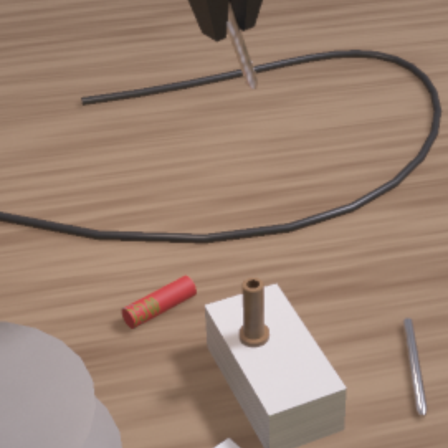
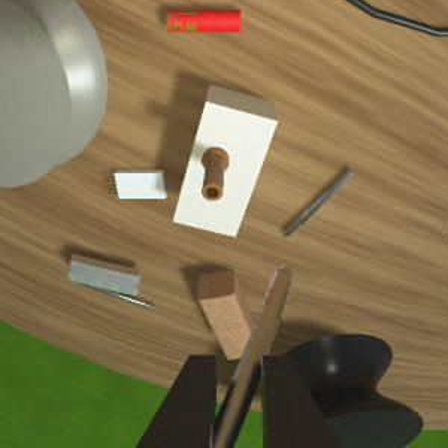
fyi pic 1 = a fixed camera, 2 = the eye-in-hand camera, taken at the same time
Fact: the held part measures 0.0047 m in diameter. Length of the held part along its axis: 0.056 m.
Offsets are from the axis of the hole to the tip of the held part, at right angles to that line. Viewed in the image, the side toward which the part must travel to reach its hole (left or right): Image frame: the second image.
Left
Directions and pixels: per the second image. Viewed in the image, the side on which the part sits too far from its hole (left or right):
Right
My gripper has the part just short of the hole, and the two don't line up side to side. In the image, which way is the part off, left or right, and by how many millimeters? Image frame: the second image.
Right, 21.7 mm
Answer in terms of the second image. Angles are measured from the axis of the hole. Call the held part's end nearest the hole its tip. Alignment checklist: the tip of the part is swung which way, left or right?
right
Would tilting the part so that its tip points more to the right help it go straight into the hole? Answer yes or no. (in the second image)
no
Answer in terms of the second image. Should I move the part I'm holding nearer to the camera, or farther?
I should move it farther.
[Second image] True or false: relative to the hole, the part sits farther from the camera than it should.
False
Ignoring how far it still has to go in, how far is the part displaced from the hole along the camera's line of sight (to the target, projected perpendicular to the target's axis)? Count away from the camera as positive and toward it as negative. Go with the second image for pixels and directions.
-23.6 mm
